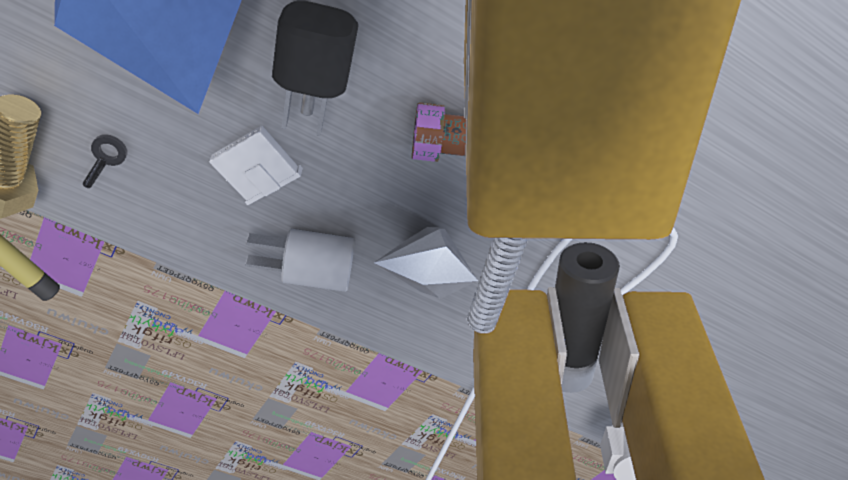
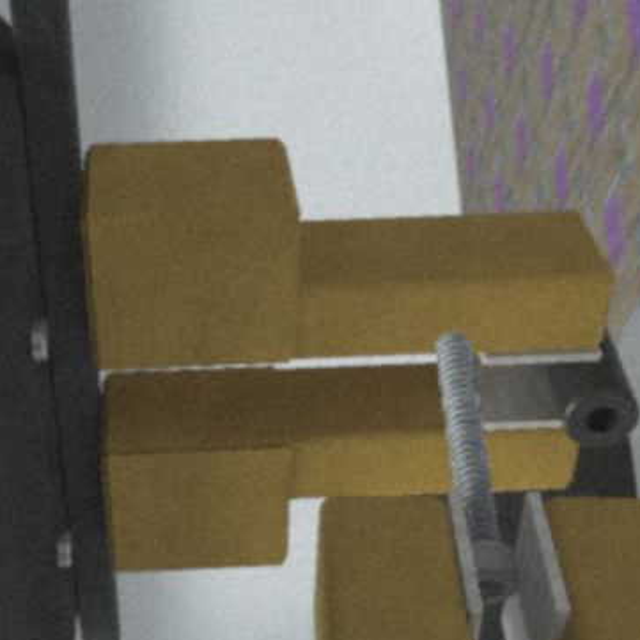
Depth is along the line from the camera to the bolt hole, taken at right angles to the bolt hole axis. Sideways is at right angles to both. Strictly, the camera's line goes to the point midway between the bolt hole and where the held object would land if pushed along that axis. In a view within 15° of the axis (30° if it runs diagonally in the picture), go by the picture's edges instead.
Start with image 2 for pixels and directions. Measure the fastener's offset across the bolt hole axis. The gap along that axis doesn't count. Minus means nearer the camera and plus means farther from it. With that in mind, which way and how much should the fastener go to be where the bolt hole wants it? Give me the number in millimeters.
+25 mm
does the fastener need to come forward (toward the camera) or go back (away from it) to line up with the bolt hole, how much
back, 25 mm
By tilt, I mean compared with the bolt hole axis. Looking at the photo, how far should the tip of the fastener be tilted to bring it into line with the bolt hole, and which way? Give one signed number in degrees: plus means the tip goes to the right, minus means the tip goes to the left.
-4°
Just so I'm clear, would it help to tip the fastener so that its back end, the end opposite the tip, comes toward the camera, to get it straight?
Yes
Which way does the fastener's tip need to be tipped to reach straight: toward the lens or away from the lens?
Away from the lens, by 10°.
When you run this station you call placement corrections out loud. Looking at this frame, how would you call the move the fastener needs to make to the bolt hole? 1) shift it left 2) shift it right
2
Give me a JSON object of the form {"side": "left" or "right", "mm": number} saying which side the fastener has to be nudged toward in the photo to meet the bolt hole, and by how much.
{"side": "right", "mm": 14}
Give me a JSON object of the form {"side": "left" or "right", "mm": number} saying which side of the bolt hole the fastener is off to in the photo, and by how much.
{"side": "left", "mm": 14}
